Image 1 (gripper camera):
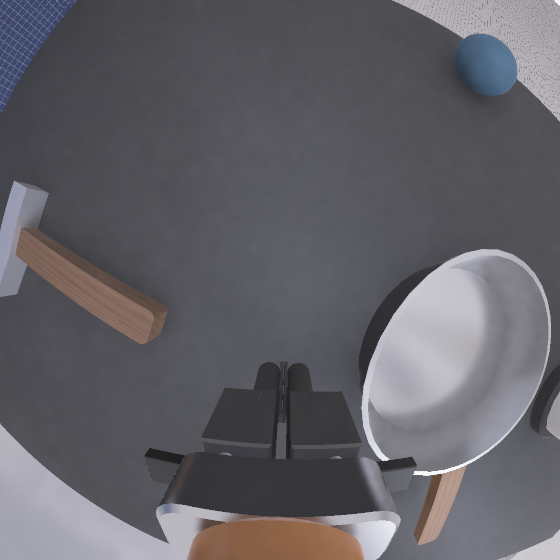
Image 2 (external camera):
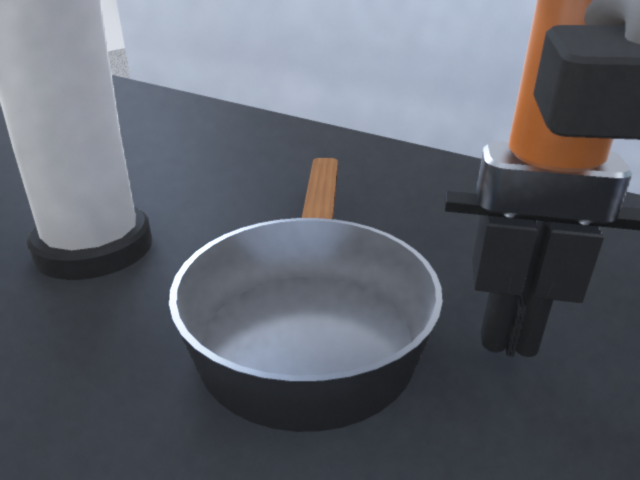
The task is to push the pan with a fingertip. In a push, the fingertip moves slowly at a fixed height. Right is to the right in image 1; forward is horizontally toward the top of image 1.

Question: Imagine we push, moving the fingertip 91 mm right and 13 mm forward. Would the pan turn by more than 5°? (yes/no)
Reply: yes

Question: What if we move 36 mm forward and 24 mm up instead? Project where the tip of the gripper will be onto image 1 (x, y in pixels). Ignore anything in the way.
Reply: (283, 333)

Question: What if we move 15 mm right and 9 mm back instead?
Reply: (307, 389)
